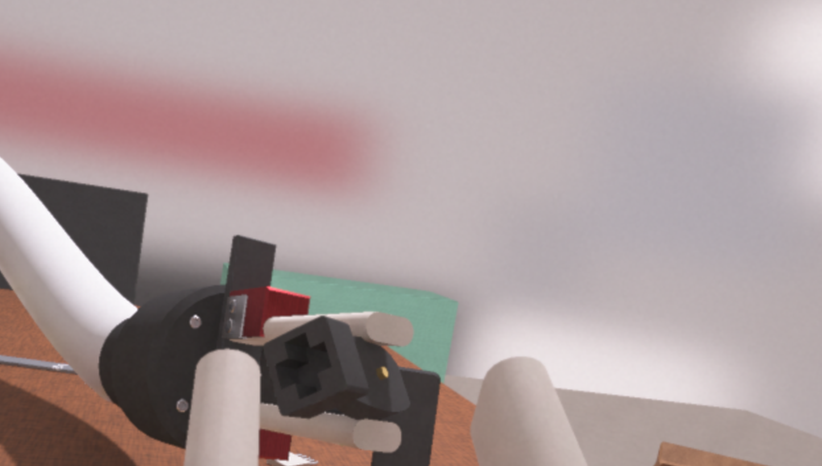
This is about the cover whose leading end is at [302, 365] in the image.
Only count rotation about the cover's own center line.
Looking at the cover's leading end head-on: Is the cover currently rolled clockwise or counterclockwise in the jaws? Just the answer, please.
Counterclockwise
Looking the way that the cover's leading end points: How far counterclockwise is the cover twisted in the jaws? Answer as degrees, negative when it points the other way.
-27
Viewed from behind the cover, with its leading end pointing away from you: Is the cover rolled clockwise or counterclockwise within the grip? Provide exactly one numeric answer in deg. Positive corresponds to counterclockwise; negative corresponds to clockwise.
-27
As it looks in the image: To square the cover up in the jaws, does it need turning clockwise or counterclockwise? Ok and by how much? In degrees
27° clockwise
